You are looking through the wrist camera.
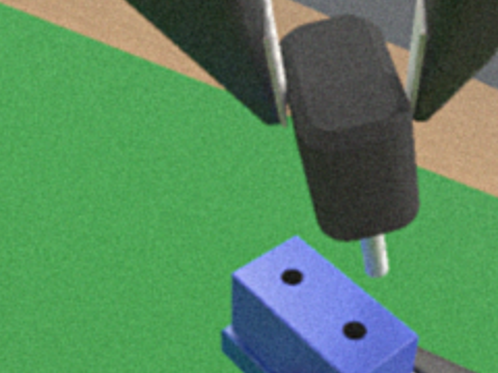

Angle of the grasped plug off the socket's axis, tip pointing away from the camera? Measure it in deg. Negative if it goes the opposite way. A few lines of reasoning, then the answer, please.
If it were straight, the grasped plug would be seen about 47° from end-on
It's seen about 37° from end-on
Its rear end leans 47 - 37 = 10° toward the camera, so its tip points away from the camera
Answer: 10
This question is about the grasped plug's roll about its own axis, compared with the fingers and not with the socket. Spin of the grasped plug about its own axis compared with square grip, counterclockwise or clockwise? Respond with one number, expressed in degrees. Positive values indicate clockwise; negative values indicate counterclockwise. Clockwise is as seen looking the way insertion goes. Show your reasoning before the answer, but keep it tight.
Across its tip, its midline runs from x=355, y=234 to x=375, y=229
Square in the fingers, that would run from x=354, y=232 to x=375, y=231
So it's rolled about 12° counterclockwise
Answer: -12
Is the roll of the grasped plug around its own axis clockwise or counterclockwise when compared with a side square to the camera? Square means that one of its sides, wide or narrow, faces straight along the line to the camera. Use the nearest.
counterclockwise
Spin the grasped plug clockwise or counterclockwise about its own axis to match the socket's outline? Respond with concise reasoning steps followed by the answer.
Across its tip, its midline runs from x=355, y=234 to x=375, y=229
Matched to the socket, that would run from x=357, y=238 to x=372, y=225
So it's rolled about 31° clockwise
Answer: counterclockwise
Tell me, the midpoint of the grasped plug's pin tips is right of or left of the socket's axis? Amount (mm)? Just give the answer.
right, 7.2 mm
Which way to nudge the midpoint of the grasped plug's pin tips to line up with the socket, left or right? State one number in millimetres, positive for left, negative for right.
7.2
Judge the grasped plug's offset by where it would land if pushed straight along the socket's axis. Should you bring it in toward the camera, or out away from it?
In toward the camera
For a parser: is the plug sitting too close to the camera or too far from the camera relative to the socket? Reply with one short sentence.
It is too far from the camera.
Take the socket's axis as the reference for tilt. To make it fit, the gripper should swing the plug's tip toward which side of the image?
Left
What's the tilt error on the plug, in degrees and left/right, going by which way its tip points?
9° right
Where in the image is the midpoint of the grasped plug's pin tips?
x=365, y=231
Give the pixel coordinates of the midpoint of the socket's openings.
x=322, y=303
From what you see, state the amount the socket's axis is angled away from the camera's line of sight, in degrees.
43°
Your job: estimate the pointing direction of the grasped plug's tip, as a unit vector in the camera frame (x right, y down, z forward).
[0.11, 0.71, 0.69]
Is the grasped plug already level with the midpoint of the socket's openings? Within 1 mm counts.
no
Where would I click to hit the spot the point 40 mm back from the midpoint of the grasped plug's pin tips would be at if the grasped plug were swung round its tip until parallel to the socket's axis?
x=383, y=65
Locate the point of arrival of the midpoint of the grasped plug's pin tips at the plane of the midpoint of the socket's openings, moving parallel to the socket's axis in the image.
x=358, y=288
